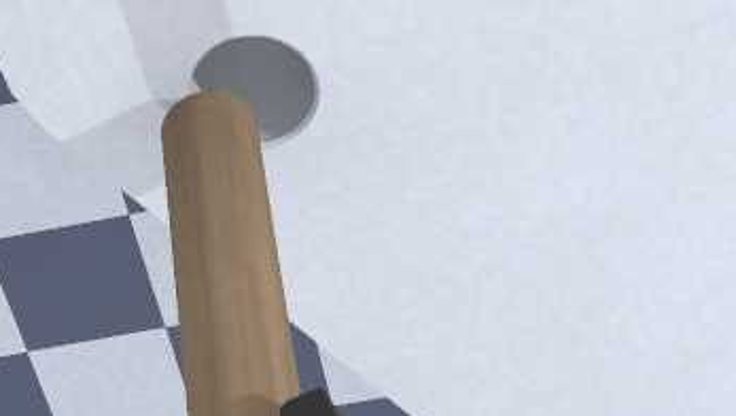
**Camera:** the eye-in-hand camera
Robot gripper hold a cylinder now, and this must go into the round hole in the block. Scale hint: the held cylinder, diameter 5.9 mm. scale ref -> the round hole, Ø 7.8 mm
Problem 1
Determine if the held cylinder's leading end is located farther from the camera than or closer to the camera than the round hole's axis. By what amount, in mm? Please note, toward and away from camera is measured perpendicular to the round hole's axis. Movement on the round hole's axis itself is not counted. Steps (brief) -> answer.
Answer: Leading end at (209, 131), round hole at (252, 93)
Gap along the axis ≈ 1.6 mm
Pushed straight in, it lands at (209, 117)
Its miss has a component of 22.8 px farther from the camera
Scale that way ≈ 13.74 px/mm
Offset = 22.8 / 13.74 = 1.7 mm
So: 1.7 mm farther

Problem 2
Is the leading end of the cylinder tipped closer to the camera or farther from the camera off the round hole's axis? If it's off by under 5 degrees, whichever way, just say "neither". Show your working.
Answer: If it were straight, the cylinder would be seen about 34° from end-on
It's seen about 35° from end-on
Its back end leans 35 - 34 = 1° farther from the camera, so its leading end points closer to the camera
So: neither

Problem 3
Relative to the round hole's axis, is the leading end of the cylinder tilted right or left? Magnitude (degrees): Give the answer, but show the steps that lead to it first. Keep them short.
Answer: Leading end at (209, 131)
20 mm back along its center line: (236, 345)
If it were straight, that would be at (209, 344)
The difference has a component of 26.7 px right
At about 18.71 px/mm, that's 26.7 / 18.71 = 1.4 mm
Its back end leans asin(1.4 / 20) = 4° that way, so its leading end points left
So: 4 degrees left

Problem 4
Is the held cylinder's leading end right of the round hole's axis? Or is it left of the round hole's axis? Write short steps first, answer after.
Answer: Leading end at (209, 131), round hole at (252, 93)
Gap along the axis ≈ 1.6 mm
Pushed straight in, it lands at (209, 117)
Its miss has a component of 43.4 px left
Scale that way ≈ 16.22 px/mm
Offset = 43.4 / 16.22 = 2.7 mm
So: Left
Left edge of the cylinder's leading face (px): (161, 134)
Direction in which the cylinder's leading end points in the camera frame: [-0.09, -0.69, 0.72]
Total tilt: 4 degrees
